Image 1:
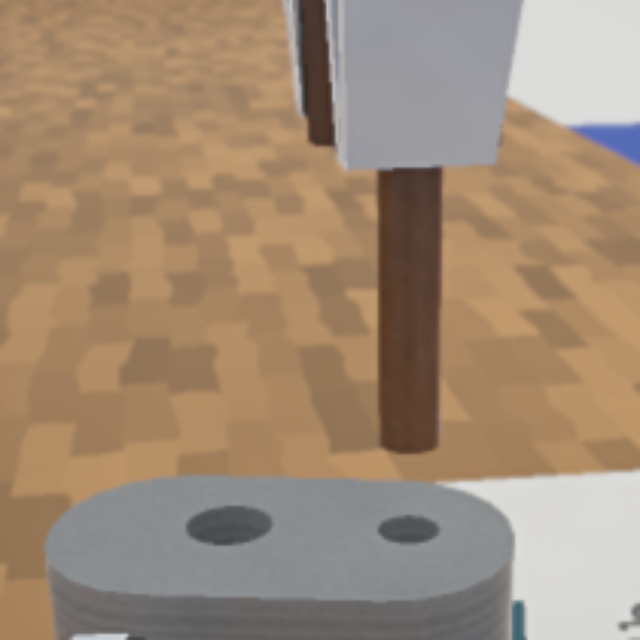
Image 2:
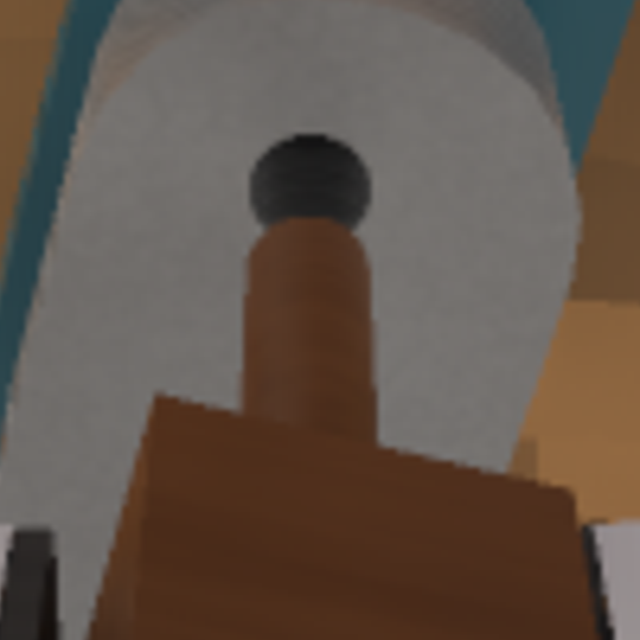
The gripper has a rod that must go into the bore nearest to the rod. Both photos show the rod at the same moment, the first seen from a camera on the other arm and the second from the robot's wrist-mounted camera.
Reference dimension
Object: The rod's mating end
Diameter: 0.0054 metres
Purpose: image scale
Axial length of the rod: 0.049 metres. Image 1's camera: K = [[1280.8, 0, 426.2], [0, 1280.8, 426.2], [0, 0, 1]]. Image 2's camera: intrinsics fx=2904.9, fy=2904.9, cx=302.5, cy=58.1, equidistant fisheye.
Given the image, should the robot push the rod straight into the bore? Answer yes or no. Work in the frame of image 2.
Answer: Yes. It's lined up and straight, so guide it straight in.

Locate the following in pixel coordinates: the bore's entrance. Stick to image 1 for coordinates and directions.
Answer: (408, 529)

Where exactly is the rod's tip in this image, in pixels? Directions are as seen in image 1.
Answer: (409, 442)

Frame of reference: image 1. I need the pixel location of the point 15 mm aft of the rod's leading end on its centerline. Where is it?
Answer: (409, 279)

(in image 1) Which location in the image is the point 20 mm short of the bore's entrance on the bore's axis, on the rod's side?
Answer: (408, 321)

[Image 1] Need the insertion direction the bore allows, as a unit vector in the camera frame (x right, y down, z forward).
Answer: [0.00, 0.92, 0.38]

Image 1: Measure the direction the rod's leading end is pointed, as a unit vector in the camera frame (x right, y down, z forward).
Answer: [-0.01, 0.92, 0.38]

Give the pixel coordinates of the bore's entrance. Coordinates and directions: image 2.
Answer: (309, 190)

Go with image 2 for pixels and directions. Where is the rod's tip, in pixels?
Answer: (308, 272)

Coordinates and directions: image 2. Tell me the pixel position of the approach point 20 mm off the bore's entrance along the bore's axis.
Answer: (311, 397)

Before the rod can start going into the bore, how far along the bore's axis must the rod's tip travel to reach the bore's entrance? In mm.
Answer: 8.7 mm

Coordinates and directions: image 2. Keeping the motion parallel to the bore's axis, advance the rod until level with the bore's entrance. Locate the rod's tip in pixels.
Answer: (307, 190)

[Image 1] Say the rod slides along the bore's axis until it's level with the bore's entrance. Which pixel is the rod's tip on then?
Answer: (409, 529)
